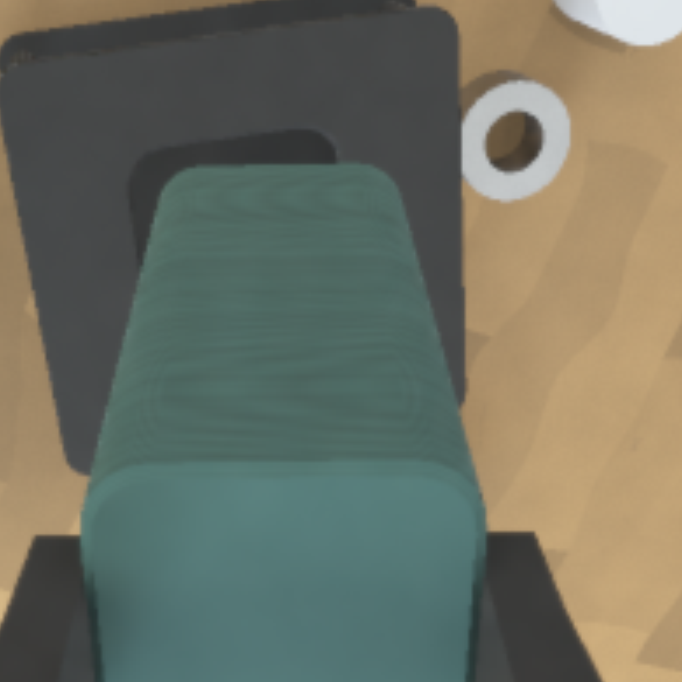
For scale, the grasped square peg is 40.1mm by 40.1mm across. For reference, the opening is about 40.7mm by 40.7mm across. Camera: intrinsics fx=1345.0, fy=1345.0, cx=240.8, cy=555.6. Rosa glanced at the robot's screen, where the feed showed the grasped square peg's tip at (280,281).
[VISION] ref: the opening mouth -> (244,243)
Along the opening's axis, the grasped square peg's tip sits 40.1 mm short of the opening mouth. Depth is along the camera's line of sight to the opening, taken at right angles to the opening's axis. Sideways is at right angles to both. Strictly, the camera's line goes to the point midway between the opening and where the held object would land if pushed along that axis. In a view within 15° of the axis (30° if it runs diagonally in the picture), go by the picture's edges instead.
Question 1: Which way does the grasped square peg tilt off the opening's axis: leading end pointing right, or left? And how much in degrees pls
9° right
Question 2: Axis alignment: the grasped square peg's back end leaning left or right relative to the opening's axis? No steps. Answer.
left
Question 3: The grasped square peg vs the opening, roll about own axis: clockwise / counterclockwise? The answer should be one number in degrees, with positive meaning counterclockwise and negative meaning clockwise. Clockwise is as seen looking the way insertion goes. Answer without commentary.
-5
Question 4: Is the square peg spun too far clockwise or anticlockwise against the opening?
clockwise
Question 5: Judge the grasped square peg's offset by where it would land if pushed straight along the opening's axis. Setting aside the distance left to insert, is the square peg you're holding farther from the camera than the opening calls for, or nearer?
Nearer
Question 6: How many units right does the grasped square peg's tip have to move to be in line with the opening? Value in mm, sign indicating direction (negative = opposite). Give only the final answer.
-2.7
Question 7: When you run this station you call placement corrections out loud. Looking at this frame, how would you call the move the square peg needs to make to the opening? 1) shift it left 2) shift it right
1
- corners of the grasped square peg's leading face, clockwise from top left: (163,172), (395,167), (387,381), (175,384)
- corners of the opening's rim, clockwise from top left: (127,154), (337,124), (350,324), (156,354)
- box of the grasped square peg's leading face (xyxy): [163, 167, 395, 384]
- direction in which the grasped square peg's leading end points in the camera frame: [0.02, -0.52, 0.85]
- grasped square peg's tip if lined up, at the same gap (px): (278,313)
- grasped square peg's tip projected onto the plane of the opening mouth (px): (244,214)
